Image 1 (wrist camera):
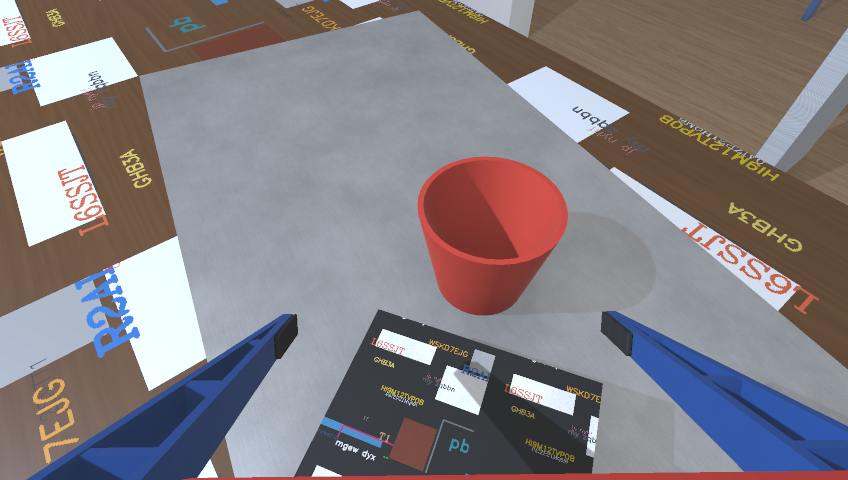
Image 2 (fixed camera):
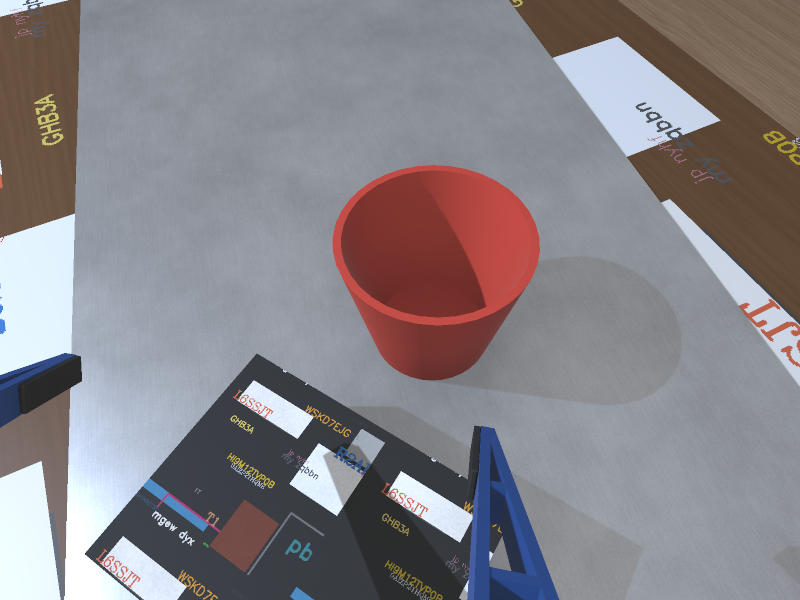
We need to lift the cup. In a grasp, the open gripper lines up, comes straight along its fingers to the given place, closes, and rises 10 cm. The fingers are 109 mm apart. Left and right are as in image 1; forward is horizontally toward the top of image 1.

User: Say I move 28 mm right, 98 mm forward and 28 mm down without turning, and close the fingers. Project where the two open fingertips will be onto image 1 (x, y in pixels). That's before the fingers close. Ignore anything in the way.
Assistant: (392, 190) and (591, 189)

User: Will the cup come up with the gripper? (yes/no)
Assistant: no

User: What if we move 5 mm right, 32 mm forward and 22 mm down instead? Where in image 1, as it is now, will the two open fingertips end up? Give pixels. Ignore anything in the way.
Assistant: (333, 285) and (579, 283)

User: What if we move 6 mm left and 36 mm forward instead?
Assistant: (297, 246) and (563, 243)

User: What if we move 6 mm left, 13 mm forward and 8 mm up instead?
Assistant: (282, 281) and (581, 278)

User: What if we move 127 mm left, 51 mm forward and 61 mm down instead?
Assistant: (102, 295) and (305, 293)

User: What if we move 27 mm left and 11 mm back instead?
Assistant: (212, 352) and (529, 349)

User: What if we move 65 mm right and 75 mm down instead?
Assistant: (464, 400) and (687, 398)

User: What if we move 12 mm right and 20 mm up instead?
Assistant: (320, 293) and (655, 290)

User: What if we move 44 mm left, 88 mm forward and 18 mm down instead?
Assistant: (250, 189) and (461, 187)
